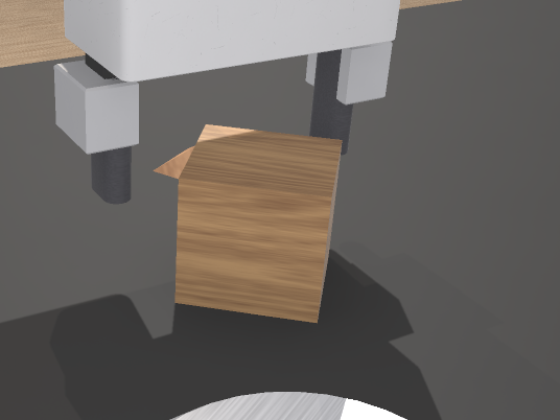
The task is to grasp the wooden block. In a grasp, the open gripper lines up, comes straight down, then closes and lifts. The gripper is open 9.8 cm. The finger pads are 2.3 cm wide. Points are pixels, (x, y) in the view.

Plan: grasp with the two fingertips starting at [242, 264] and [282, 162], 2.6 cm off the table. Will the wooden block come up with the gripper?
Yes.
